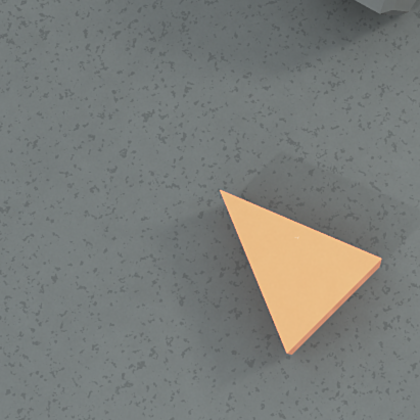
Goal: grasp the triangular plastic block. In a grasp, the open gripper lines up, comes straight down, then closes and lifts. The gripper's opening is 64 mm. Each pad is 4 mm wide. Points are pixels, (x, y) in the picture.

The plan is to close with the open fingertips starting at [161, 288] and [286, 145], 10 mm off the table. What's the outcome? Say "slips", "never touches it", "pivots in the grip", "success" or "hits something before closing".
success
